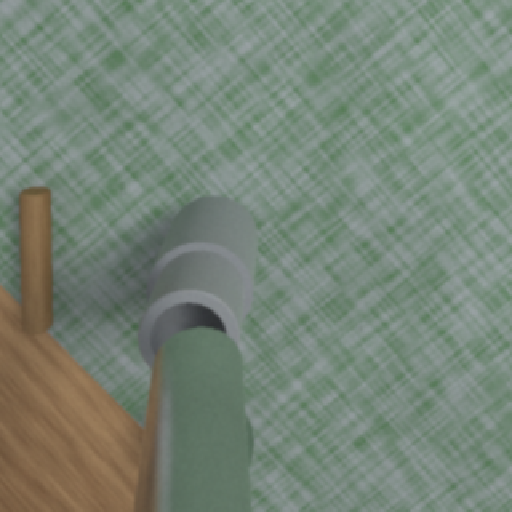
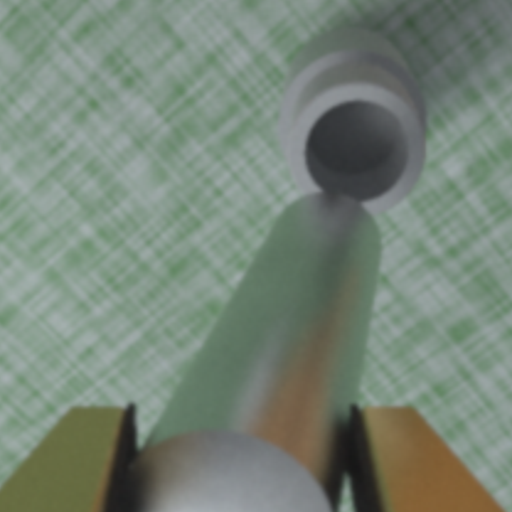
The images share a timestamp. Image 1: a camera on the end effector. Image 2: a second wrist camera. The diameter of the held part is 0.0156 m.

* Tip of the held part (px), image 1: (197, 367)
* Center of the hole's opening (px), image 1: (188, 338)
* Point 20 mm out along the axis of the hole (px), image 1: (171, 406)
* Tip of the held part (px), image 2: (325, 247)
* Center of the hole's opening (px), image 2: (356, 152)
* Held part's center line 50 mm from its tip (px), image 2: (271, 396)
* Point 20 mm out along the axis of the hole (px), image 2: (362, 189)
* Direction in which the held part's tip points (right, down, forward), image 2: [0.17, -0.37, 0.91]
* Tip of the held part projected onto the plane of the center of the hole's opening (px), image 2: (324, 203)
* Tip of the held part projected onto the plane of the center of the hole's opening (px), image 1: (211, 302)
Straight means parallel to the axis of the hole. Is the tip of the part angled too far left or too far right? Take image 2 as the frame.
Too far right
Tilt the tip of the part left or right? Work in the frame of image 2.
Left
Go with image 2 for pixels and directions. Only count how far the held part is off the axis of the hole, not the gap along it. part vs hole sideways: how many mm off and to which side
5.7 mm, left
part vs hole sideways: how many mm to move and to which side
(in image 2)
5.7 mm, right
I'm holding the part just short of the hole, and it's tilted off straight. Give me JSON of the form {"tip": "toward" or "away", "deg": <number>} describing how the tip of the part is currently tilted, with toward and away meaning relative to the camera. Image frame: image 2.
{"tip": "away", "deg": 4.5}
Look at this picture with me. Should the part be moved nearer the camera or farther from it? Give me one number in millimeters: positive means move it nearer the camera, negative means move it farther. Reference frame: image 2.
+7.4 mm
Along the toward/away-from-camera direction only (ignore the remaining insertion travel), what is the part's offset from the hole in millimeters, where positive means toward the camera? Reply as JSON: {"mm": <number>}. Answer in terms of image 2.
{"mm": -7.4}
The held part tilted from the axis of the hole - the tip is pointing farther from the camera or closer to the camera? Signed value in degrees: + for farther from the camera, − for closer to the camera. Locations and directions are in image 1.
-2.3
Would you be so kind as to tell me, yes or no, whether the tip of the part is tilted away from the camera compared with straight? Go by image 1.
No
